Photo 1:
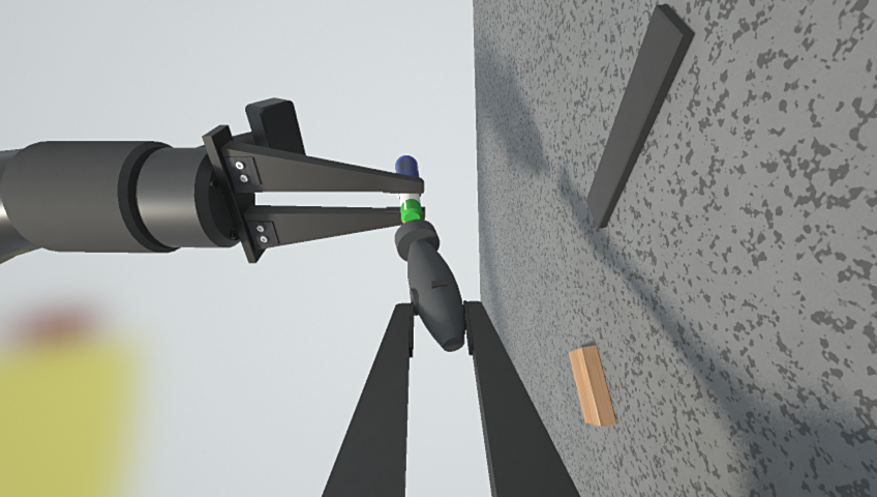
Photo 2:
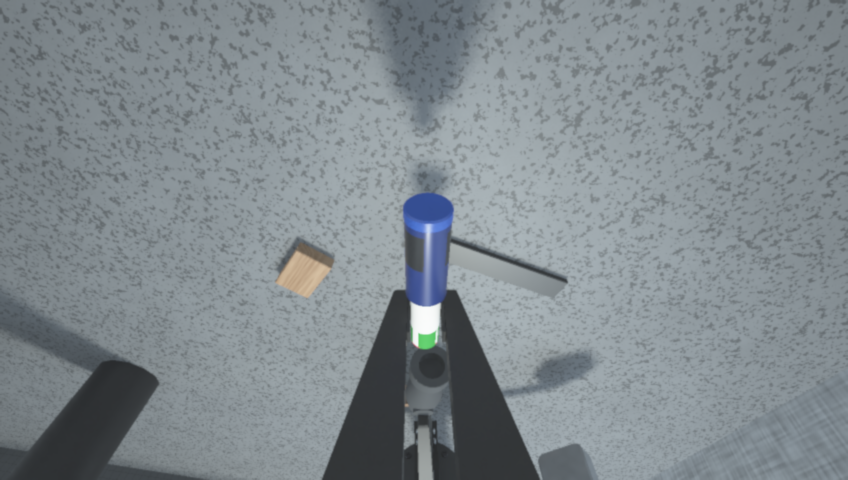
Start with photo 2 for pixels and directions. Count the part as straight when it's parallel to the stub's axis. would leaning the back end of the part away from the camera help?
no

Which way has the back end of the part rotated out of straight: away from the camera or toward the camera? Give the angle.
Away from the camera, 8.3°

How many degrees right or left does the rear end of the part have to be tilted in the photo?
5.5° right.

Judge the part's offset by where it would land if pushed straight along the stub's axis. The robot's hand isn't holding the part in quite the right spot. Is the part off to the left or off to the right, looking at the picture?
It's off to the right.
